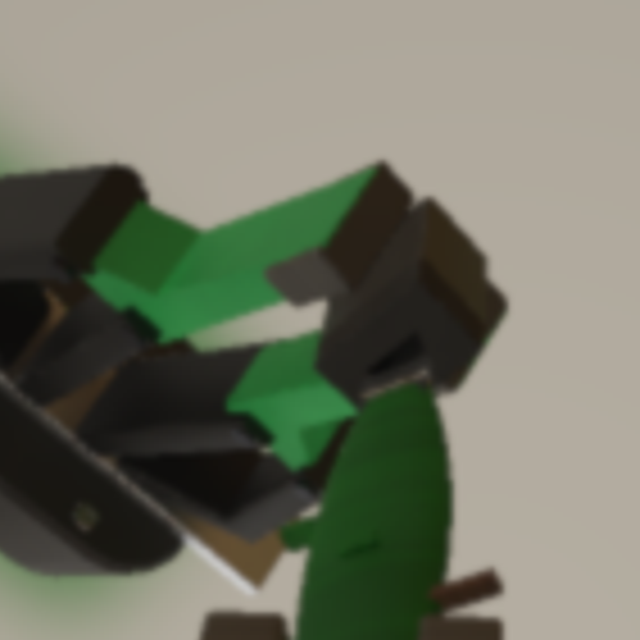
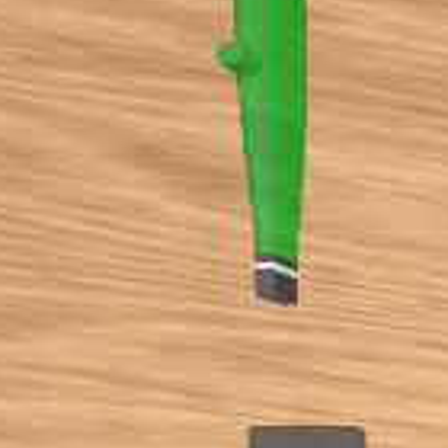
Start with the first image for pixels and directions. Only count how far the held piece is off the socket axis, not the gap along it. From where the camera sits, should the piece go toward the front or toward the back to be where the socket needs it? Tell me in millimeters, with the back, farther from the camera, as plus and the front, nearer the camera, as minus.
+7.4 mm
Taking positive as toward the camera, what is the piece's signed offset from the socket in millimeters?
+7.4 mm
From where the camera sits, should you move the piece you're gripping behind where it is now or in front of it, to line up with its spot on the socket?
Behind
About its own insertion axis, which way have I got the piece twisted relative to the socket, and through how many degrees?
Clockwise, through 17.3 degrees.
